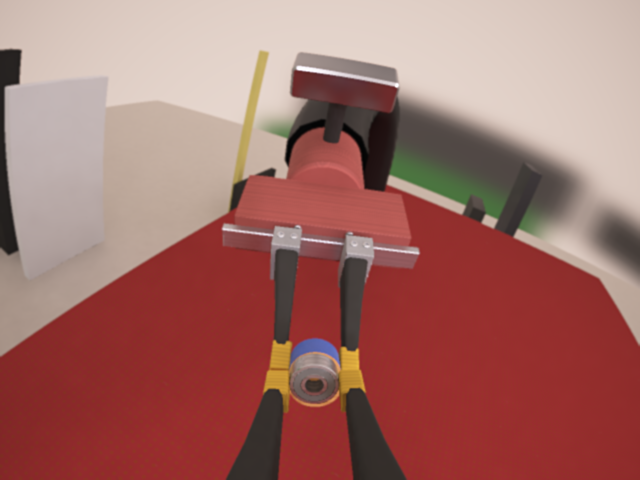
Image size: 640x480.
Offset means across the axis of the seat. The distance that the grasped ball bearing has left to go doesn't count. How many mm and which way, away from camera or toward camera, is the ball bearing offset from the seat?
7.4 mm toward the camera.
